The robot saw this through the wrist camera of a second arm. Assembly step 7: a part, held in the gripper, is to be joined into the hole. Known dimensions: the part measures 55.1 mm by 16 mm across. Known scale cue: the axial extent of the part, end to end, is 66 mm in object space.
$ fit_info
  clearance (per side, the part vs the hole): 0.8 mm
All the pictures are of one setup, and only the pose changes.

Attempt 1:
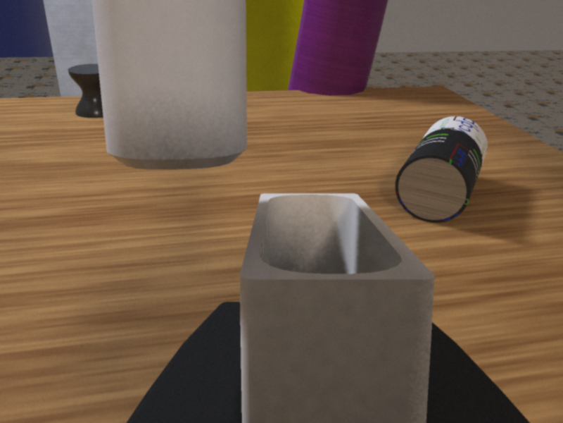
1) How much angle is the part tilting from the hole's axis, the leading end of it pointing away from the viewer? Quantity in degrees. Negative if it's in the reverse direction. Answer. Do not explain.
8

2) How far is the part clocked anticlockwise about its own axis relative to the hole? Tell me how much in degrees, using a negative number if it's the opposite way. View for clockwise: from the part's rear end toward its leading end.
9

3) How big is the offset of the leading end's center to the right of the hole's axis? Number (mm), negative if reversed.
-21
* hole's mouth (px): (318, 221)

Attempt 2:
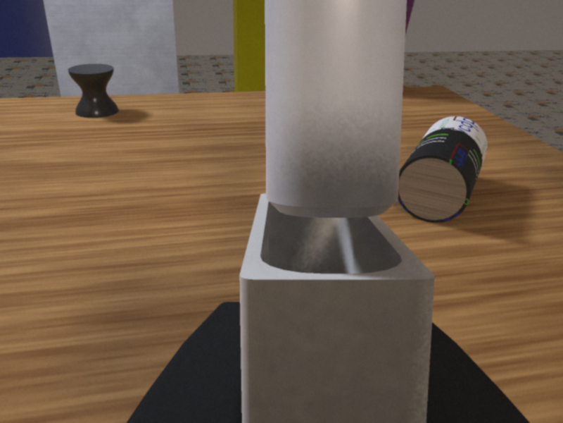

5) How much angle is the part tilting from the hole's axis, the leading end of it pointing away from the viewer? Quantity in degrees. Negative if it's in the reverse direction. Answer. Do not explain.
0

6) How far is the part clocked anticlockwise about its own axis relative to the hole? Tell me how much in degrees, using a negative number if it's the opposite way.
0

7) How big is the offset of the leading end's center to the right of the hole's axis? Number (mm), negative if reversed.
0
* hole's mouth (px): (318, 221)
